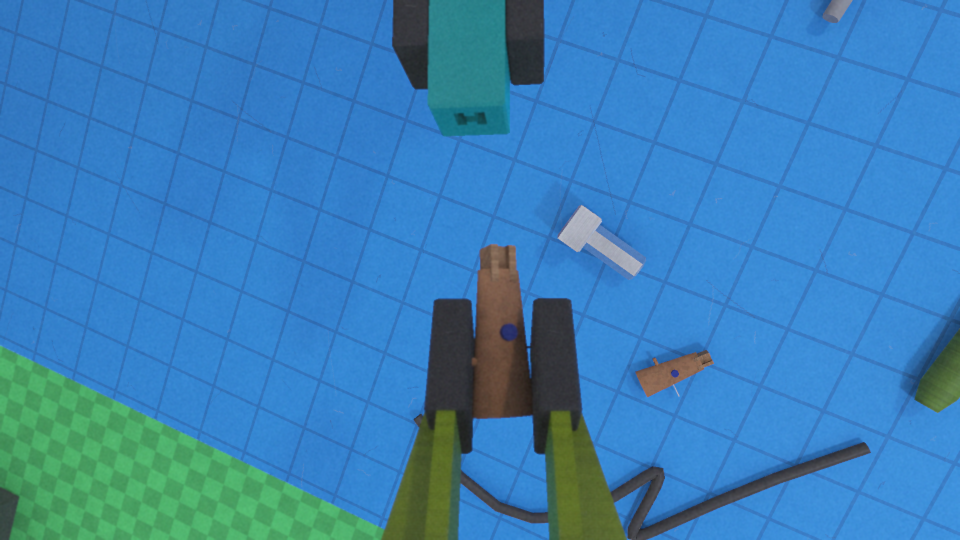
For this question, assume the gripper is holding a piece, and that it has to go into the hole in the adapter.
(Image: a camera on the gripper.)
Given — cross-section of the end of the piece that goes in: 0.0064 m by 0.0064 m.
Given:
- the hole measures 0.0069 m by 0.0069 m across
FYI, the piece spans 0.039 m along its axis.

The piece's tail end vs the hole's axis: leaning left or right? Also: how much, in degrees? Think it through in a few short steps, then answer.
Tip at [497, 247]
30 mm back along its center line: [502, 376]
If it were straight, that would be at [497, 376]
The difference has a component of 4.6 px right
At about 4.38 px/mm, that's 4.6 / 4.38 = 1.1 mm
Its tail end leans asin(1.1 / 30) = 2° that way, so its tip points left
Final answer: 2° right
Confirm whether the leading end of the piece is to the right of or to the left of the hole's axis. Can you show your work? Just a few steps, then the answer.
Tip at [497, 247], hole at [470, 118]
Gap along the axis ≈ 27.8 mm
Pushed straight in, it lands at [497, 134]
Its miss has a component of 26.7 px right
Scale that way ≈ 4.27 px/mm
Offset = 26.7 / 4.27 = 6.3 mm
Final answer: Right
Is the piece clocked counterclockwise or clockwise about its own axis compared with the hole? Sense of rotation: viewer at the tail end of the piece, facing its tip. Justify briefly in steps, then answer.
Across its tip, its midline runs from [485, 246] to [509, 248]
Matched to the hole, that would run from [483, 248] to [510, 246]
So it's rolled about 30° clockwise
Final answer: Clockwise
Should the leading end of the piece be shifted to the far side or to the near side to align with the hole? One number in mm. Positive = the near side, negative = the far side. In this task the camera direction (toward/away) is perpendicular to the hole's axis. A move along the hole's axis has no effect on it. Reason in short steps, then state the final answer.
Tip at [497, 247], hole at [470, 118]
Gap along the axis ≈ 27.8 mm
Pushed straight in, it lands at [497, 134]
Its miss has a component of 15.2 px to the far side
Scale that way ≈ 1.62 px/mm
Offset = 15.2 / 1.62 = 9.4 mm
Final answer: 9.4
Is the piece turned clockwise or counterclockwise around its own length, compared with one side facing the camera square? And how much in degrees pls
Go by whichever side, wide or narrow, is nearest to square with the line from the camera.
26° clockwise
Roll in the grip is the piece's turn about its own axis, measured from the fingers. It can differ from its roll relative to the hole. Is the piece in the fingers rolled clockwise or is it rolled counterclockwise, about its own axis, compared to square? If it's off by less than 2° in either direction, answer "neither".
Clockwise
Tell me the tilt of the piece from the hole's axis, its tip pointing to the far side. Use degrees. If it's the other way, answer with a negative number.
2
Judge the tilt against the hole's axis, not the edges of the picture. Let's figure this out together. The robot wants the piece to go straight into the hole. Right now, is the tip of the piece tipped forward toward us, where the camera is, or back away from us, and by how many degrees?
Back away from us, 2 degrees.
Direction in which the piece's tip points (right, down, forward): [-0.03, -0.99, 0.17]
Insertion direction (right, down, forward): [0.00, -0.99, 0.13]
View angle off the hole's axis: 68°
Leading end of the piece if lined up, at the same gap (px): [469, 239]
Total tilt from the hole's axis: 3°
